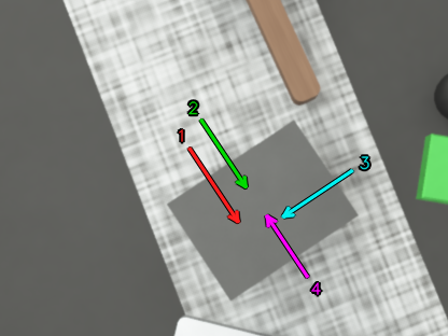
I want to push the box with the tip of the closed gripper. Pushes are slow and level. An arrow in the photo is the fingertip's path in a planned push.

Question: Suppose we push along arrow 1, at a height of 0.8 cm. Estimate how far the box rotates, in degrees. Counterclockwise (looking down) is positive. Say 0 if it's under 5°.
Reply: 30
